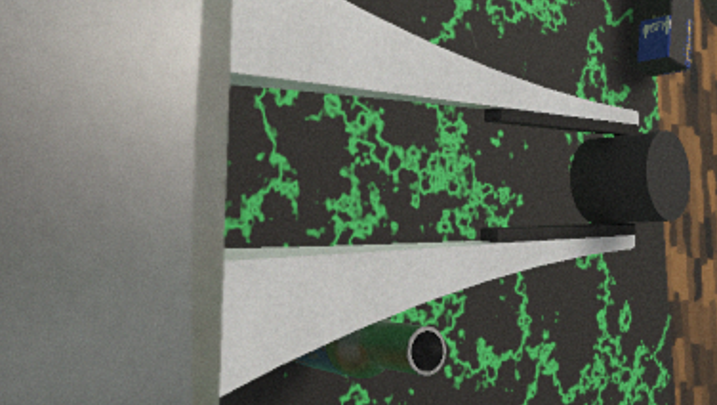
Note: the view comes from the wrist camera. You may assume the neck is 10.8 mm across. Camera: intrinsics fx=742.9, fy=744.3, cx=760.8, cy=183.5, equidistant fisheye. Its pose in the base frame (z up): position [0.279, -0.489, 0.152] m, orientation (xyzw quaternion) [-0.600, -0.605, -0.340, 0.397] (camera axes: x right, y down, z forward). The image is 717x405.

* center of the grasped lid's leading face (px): (594, 181)
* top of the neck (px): (427, 351)
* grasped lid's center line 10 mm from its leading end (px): (639, 177)
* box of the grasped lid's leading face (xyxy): [568, 139, 617, 224]
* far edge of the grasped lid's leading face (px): (617, 186)
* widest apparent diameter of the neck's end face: 50 px
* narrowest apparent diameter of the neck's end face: 39 px
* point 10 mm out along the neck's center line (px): (456, 355)
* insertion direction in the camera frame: [-0.89, 0.07, 0.45]
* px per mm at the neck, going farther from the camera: 3.6
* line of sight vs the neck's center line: 37 degrees
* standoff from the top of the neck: 41.2 mm
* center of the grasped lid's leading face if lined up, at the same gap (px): (567, 369)
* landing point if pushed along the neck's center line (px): (454, 194)

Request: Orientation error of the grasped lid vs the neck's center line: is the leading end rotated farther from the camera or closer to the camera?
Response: closer

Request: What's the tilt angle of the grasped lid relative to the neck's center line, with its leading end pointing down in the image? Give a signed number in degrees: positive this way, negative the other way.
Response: 1

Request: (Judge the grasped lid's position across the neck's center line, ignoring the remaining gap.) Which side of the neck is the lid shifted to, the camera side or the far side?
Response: The far side, 7.5 mm.

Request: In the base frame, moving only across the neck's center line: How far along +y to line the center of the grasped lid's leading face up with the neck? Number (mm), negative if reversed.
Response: -9.3

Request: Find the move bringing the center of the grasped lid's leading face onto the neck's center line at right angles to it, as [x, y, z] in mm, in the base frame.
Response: [33.7, -9.3, 0.0]

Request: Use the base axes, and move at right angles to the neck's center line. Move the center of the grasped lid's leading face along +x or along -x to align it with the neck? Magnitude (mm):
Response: 33.7 mm +x

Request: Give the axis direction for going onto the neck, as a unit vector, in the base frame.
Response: [0.00, 0.00, -1.00]
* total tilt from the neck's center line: 5 degrees
